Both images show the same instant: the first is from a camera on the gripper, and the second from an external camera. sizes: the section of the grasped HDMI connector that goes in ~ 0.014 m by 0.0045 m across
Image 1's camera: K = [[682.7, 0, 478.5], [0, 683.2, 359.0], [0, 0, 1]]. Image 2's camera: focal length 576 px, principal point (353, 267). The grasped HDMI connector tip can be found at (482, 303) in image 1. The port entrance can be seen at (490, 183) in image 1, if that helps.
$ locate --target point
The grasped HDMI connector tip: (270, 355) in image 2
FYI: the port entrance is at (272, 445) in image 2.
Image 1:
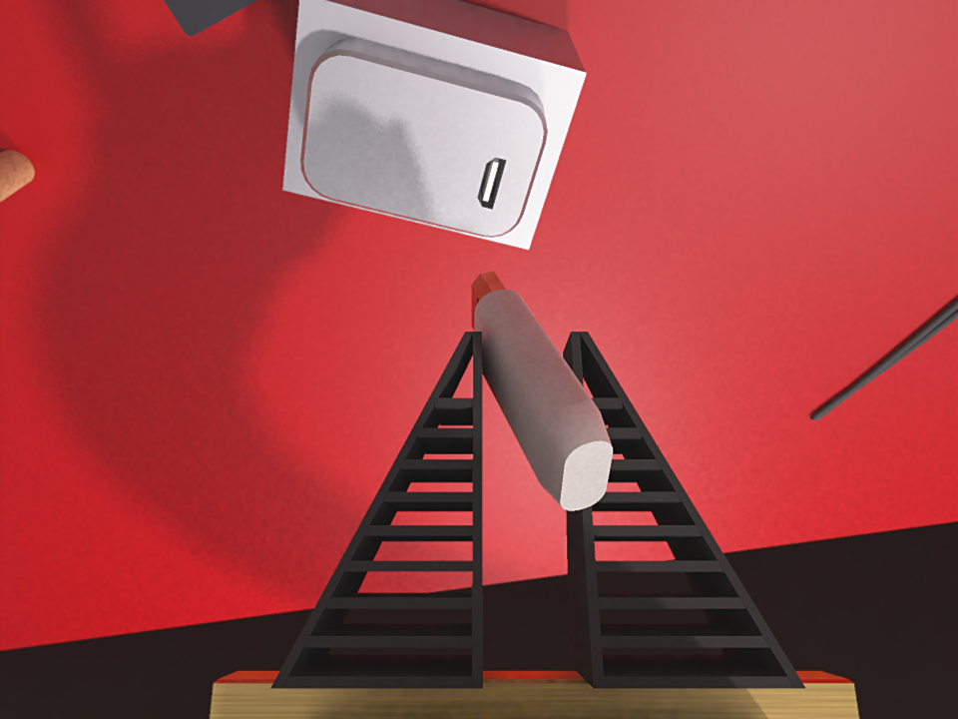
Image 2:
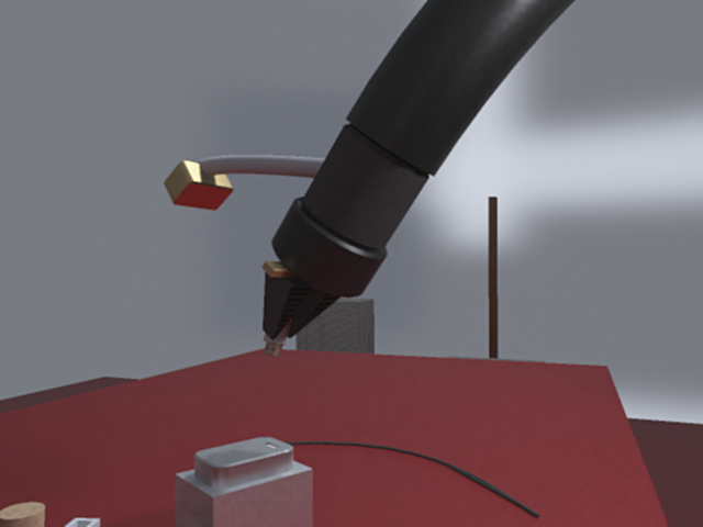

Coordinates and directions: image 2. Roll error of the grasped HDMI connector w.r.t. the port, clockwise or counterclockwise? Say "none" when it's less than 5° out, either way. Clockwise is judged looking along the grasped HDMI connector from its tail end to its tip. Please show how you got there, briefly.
Across its tip, its midline runs from (263, 354) to (277, 356)
Matched to the port, that would run from (265, 354) to (275, 356)
So it's rolled about 14° counterclockwise
=> Counterclockwise
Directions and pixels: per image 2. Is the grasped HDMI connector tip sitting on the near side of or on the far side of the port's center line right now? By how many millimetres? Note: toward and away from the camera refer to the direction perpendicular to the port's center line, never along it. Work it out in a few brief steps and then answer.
Image 2: tip at (270, 355), port at (272, 445)
Image 1: tip at (482, 303), port at (490, 183)
Let g be the gap along the axis, d the offset away from image 2's camera, and s the offset to the right in image 2
s ≈ -1.0 mm
In image 2 it looks 61.1 mm out along the axis: 0.96 g + 0.28 d = 61.1
In image 1 it looks 22.9 mm out along the axis: 0.36 g - 0.64 d + 0.68 s = 22.9
Solving: g = 63.9 mm, d = -0.9 mm
=> Near side, 0.9 mm
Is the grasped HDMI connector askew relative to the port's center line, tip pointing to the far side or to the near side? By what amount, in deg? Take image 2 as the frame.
Near side, 13°
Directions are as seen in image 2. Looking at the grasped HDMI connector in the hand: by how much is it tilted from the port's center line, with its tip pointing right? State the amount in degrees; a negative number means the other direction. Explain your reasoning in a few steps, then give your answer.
Tip at (270, 355)
10 mm back along its center line: (274, 341)
If it were straight, that would be at (270, 341)
The difference has a component of 3.6 px right
At about 1.42 px/mm, that's 3.6 / 1.42 = 2.5 mm
Its tail end leans asin(2.5 / 10) = 14° that way, so its tip points left
=> -14
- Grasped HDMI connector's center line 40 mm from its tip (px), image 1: (564, 441)
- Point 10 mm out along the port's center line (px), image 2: (271, 431)
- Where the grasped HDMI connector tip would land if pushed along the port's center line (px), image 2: (270, 445)
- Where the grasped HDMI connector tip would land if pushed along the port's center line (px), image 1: (486, 181)
